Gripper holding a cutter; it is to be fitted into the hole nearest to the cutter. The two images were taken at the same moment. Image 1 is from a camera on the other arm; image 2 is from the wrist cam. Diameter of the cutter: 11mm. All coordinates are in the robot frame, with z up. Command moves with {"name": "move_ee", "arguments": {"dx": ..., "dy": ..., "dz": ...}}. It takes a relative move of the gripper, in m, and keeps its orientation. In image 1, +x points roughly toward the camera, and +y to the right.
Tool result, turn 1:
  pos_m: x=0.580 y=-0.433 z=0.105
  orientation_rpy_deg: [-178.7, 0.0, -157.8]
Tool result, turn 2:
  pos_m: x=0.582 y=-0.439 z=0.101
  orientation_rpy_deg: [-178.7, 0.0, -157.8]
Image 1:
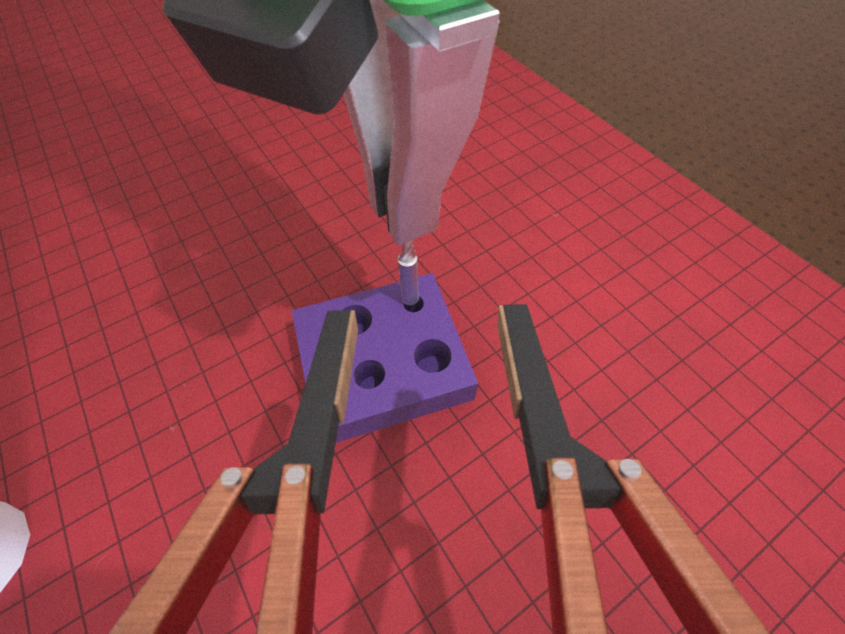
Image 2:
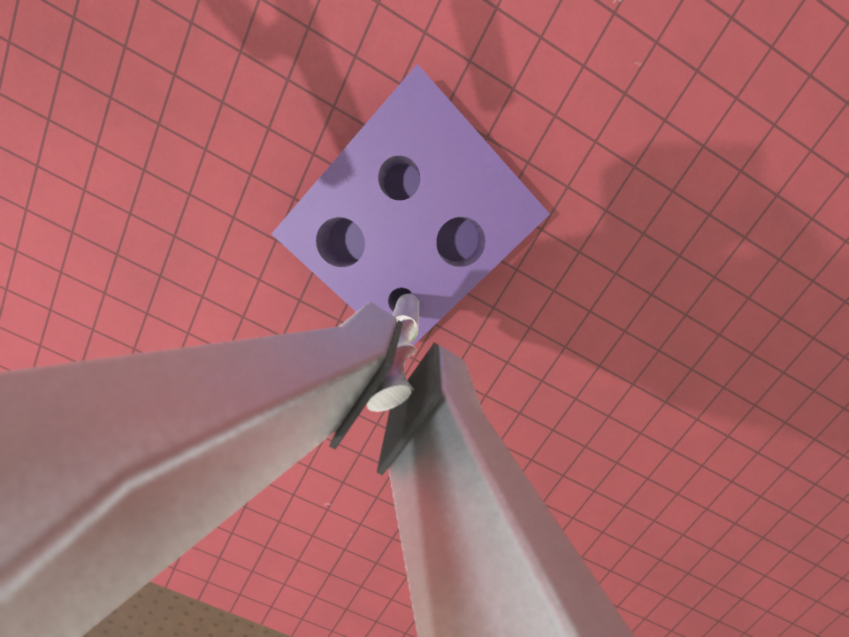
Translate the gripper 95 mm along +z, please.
{"name": "move_ee", "arguments": {"dx": 0.000, "dy": 0.000, "dz": 0.095}}
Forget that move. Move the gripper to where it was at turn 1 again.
{"name": "move_ee", "arguments": {"dx": -0.002, "dy": 0.006, "dz": 0.004}}
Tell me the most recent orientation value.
[-178.7, 0.0, -157.8]
